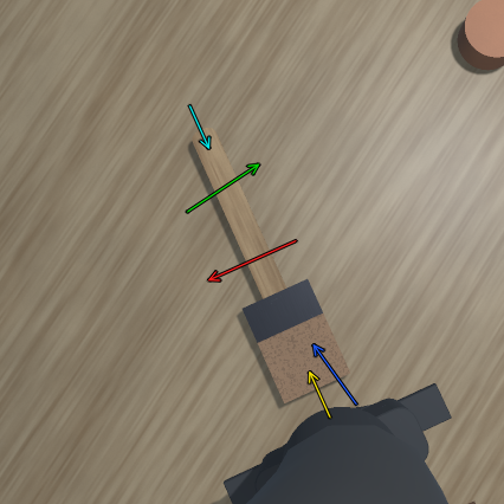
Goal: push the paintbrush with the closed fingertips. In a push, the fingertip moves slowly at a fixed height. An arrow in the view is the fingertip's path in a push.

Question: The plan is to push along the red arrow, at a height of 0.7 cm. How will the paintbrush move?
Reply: It slides, and turns counterclockwise by about 35° (seen from above).
